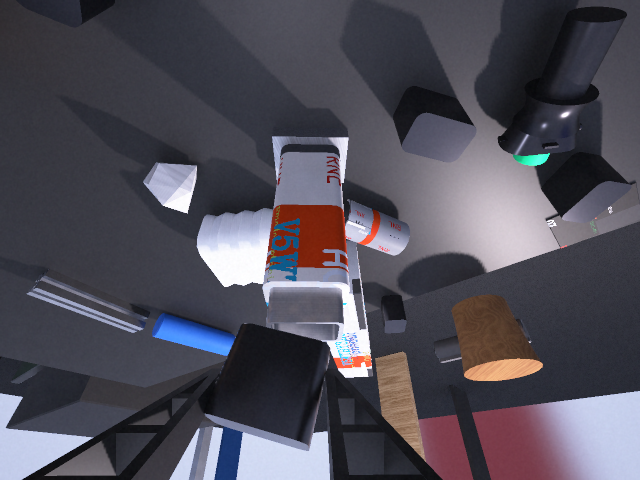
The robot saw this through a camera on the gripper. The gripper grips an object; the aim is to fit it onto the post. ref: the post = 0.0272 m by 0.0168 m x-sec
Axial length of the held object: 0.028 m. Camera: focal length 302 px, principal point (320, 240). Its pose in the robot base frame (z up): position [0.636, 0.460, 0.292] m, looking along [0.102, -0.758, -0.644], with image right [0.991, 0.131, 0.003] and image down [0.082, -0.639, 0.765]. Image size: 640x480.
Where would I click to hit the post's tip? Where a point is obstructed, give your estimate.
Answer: (305, 332)
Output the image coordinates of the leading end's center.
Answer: (286, 343)
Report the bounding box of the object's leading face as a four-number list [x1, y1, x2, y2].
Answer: [238, 319, 331, 364]
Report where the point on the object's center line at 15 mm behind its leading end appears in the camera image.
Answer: (271, 387)
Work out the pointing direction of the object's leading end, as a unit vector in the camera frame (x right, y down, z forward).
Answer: [0.24, -0.74, 0.63]
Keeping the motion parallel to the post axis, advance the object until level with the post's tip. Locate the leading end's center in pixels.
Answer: (287, 332)
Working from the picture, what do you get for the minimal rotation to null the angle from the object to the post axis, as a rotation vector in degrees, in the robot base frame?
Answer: [-2, 14, 0]
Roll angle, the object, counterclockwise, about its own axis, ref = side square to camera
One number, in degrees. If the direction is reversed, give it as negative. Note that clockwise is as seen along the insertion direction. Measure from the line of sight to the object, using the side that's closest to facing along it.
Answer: 11
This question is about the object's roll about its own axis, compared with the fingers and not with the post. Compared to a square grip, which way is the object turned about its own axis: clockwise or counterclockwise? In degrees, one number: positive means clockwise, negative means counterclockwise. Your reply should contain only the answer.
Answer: 0
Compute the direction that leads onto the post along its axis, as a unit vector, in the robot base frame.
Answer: [0.00, 0.00, -1.00]
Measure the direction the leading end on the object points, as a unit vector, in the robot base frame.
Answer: [0.24, 0.03, -0.97]
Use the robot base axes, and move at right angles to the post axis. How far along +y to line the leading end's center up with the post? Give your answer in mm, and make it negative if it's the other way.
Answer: 1.0
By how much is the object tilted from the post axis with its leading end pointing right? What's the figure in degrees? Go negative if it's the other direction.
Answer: 14
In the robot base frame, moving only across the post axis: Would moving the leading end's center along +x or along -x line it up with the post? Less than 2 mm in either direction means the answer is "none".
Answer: +x
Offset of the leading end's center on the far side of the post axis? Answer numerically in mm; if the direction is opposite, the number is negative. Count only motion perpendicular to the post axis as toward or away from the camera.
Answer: 0.7
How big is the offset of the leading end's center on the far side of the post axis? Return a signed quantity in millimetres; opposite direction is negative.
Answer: 0.7
